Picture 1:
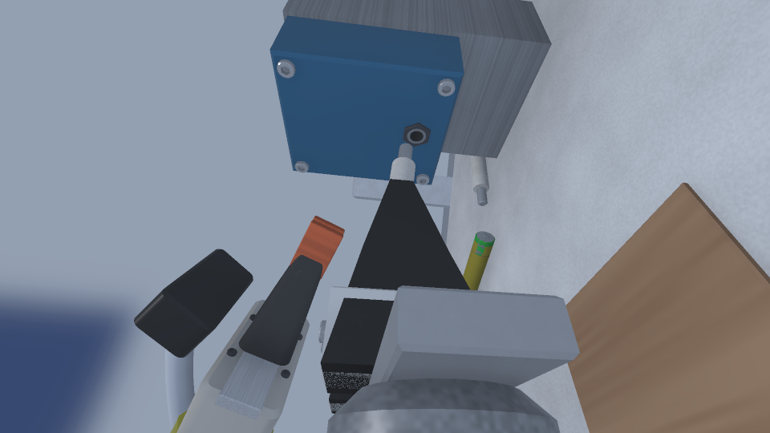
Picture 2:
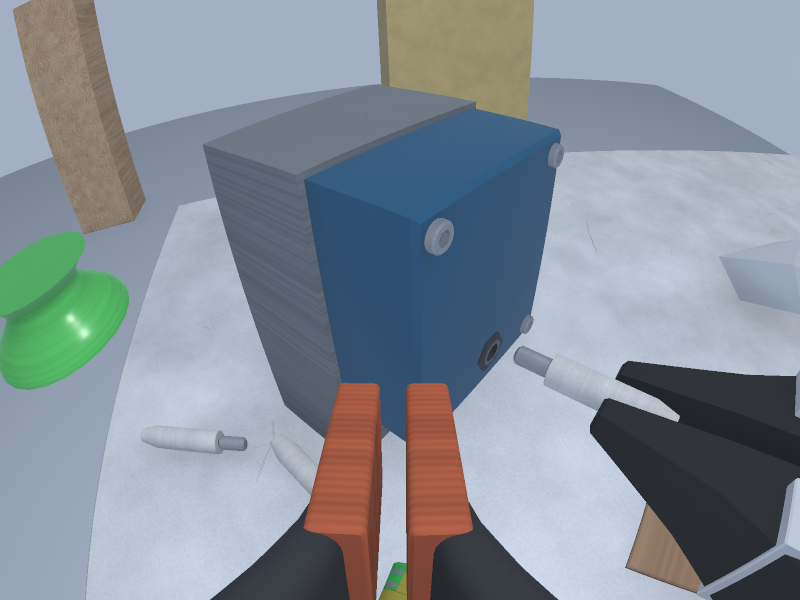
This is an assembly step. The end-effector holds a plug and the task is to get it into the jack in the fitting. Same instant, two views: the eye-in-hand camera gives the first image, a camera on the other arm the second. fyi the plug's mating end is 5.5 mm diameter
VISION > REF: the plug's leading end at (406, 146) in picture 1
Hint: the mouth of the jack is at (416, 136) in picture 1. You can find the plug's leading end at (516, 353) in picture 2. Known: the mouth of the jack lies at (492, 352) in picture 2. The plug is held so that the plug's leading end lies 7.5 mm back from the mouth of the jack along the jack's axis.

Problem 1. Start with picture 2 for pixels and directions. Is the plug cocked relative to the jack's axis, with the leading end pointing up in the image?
No

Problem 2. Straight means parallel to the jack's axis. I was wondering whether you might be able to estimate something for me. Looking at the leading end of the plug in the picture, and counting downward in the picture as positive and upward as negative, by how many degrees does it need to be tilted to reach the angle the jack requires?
-2°
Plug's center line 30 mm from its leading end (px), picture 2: (614, 399)
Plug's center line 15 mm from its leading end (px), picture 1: (402, 172)
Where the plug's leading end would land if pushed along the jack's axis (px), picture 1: (406, 135)
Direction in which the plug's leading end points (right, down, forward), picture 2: [-0.76, -0.35, 0.55]

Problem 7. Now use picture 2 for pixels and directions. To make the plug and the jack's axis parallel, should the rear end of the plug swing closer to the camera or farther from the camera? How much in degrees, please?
Farther, 3°

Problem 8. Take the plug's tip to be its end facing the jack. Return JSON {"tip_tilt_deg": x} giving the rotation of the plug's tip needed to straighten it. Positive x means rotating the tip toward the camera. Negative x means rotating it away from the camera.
{"tip_tilt_deg": 3}
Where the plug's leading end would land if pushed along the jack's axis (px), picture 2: (494, 341)
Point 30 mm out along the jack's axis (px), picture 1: (416, 188)

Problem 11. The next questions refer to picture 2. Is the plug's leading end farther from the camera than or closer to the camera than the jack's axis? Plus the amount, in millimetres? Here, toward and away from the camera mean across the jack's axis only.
Closer, 3.2 mm
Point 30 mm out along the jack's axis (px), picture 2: (584, 400)
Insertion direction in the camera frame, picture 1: [0.05, -0.80, 0.60]
